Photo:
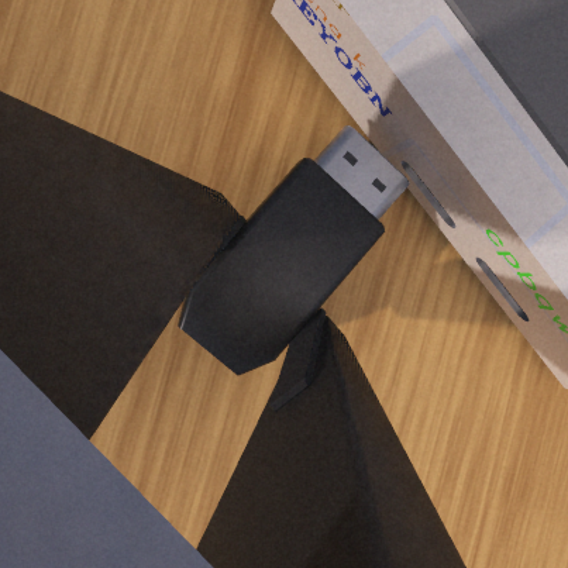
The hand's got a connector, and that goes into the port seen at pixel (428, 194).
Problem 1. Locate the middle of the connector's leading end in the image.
x=377, y=154

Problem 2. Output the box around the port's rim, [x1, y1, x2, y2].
[401, 160, 455, 228]

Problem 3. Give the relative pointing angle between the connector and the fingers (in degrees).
71°

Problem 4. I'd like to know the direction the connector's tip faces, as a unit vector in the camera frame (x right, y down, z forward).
[0.64, -0.75, 0.14]

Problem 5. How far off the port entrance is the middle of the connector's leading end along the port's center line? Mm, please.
3.5 mm

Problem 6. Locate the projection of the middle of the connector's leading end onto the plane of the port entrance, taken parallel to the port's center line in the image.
x=392, y=142

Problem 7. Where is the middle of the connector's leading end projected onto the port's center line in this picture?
x=414, y=206

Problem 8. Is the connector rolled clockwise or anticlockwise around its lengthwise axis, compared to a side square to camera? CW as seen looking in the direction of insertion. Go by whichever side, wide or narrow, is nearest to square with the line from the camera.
Clockwise

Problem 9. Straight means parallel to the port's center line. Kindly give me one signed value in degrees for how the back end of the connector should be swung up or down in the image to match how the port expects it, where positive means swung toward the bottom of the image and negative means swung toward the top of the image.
-9°

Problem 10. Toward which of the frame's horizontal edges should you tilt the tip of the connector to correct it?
Toward the bottom edge

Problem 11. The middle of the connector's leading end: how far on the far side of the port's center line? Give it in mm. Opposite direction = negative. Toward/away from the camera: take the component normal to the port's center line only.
-3.5

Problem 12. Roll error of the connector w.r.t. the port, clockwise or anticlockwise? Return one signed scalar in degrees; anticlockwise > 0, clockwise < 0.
-2
